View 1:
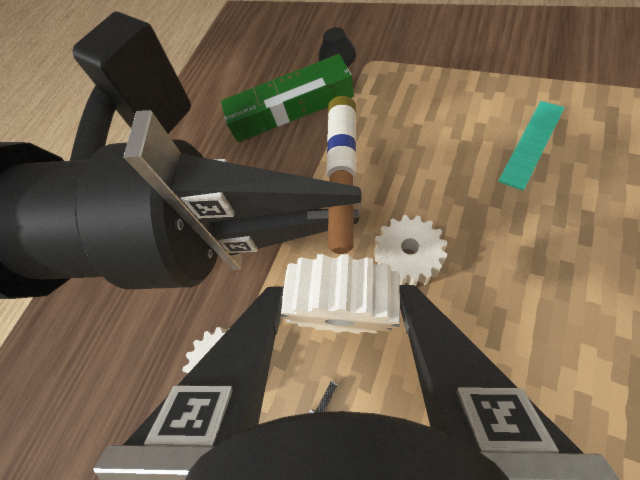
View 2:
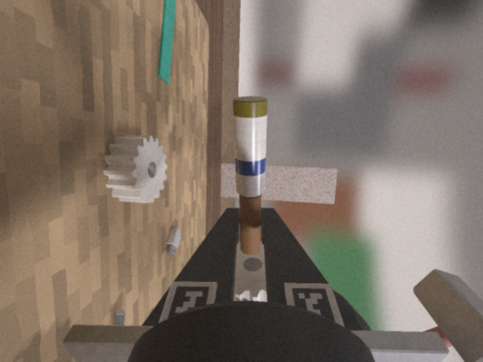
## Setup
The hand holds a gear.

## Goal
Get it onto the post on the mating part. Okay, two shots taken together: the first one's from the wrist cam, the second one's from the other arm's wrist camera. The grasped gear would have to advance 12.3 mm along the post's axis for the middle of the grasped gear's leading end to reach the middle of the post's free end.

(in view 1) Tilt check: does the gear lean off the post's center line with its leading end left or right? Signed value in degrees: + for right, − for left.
3
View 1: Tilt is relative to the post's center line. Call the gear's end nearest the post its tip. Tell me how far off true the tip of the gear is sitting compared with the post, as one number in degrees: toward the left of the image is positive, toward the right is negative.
-3°
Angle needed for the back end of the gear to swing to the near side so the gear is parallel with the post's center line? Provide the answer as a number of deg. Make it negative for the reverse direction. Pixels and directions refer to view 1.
-1
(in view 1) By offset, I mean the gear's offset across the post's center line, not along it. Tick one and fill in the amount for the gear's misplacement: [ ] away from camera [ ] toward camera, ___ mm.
Toward camera, 1 mm
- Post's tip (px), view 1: (340, 250)
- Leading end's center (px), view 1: (342, 275)
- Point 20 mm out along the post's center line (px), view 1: (339, 294)
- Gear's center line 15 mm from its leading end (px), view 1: (340, 310)
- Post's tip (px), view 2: (250, 250)
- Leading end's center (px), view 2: (252, 264)
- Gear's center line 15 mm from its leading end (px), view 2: (253, 281)
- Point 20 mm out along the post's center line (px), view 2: (250, 274)
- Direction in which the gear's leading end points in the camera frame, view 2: [-0.04, -0.91, -0.41]
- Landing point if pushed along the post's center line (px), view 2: (252, 249)
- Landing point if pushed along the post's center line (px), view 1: (342, 249)
